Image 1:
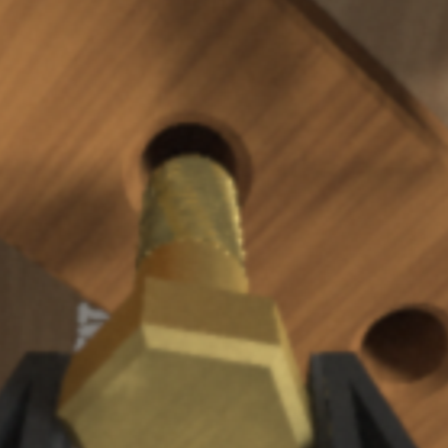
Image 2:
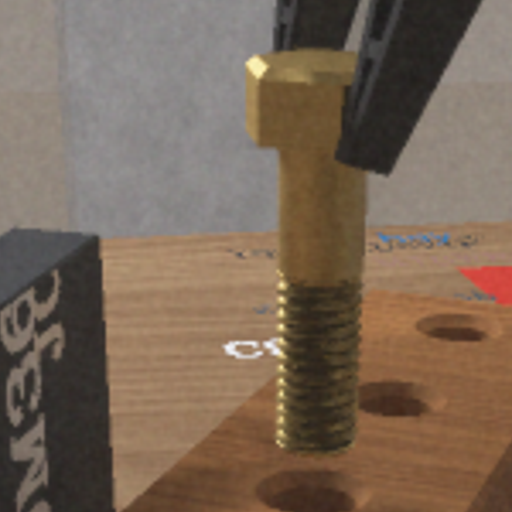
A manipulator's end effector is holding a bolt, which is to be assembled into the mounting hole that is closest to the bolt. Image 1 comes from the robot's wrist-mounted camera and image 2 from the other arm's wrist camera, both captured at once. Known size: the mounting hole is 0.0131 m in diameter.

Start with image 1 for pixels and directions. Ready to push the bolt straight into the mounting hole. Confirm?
Yes. It's lined up and straight, so guide it straight in.
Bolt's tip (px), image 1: [189, 199]
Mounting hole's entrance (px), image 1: [188, 175]
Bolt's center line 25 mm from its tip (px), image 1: [189, 292]
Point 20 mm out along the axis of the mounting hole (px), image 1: [187, 239]
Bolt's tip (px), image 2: [316, 443]
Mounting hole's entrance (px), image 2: [313, 491]
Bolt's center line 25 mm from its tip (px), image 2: [320, 268]
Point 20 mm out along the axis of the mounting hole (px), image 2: [316, 358]
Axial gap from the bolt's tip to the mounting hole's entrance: 7.3 mm
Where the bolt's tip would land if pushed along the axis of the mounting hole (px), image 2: [314, 490]
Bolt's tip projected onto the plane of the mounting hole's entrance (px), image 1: [189, 178]
